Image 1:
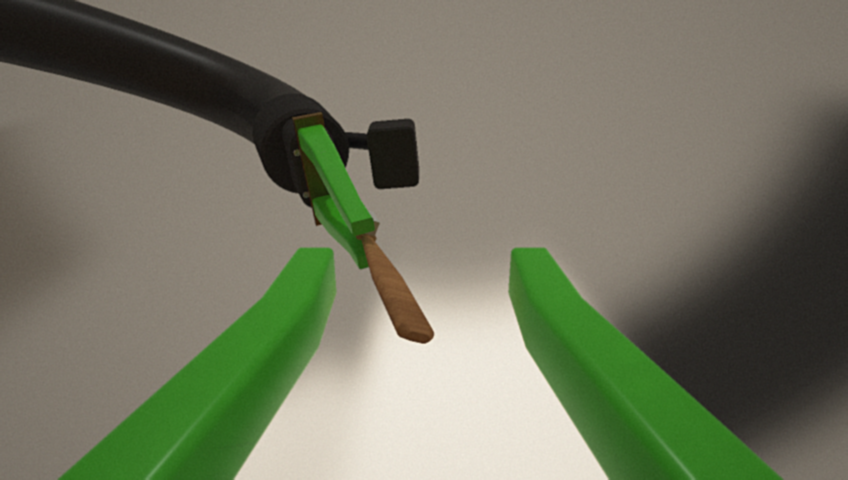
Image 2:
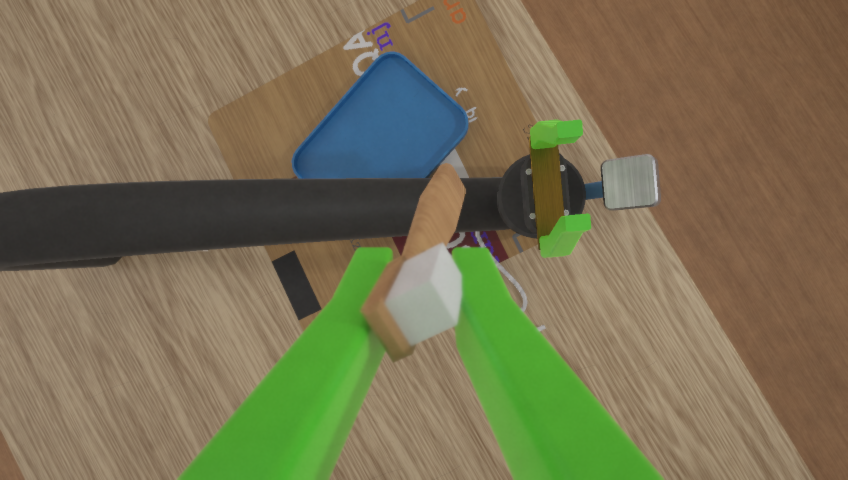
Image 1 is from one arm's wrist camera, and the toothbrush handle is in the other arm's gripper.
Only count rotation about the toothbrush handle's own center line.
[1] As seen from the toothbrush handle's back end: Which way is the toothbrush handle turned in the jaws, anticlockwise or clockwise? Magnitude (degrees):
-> 30° anticlockwise
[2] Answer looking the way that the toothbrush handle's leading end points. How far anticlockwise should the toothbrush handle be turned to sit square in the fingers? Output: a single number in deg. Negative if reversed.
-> -30
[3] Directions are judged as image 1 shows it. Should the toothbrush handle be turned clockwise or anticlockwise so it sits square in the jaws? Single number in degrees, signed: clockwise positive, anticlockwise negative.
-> -30
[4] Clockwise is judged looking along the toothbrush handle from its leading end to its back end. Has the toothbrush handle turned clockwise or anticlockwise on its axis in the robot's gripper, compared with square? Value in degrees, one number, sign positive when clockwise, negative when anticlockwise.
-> 30
